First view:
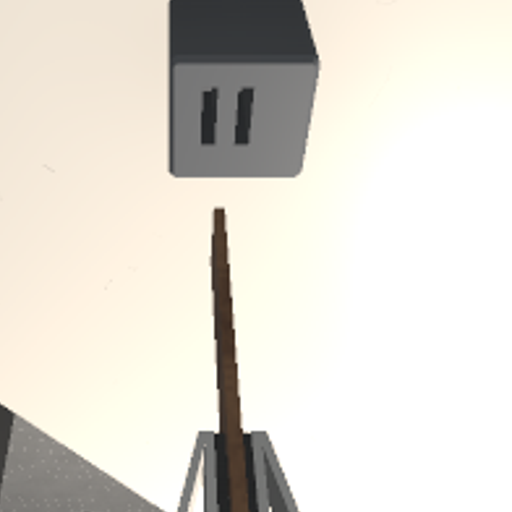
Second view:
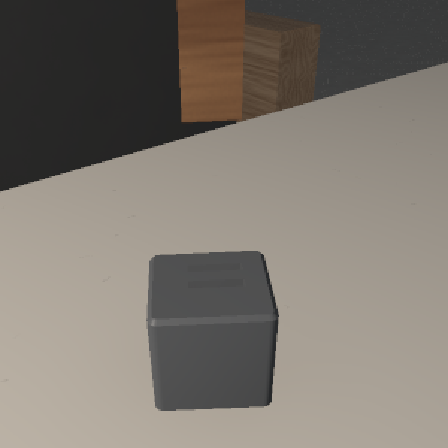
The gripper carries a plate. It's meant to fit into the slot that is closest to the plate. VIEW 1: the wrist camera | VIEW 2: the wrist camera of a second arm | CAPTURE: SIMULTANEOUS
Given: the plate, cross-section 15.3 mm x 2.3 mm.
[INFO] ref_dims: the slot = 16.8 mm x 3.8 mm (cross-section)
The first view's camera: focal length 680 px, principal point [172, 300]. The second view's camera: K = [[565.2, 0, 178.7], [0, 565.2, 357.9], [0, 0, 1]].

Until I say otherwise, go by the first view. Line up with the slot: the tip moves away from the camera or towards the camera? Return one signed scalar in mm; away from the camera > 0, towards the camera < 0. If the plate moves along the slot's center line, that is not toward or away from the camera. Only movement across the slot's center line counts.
-1
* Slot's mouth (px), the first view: [209, 117]
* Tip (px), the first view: [217, 234]
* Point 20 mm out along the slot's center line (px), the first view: [212, 164]
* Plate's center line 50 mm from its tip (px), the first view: [230, 440]
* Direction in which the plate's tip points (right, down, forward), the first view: [0.00, -0.74, 0.67]
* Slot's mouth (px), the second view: [214, 267]
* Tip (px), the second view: [211, 120]
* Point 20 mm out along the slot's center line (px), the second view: [214, 206]
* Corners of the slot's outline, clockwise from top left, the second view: [187, 265], [241, 263], [242, 269], [187, 272]
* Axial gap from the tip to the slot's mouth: 44 mm
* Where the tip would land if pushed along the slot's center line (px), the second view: [212, 268]
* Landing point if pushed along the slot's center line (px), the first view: [209, 119]
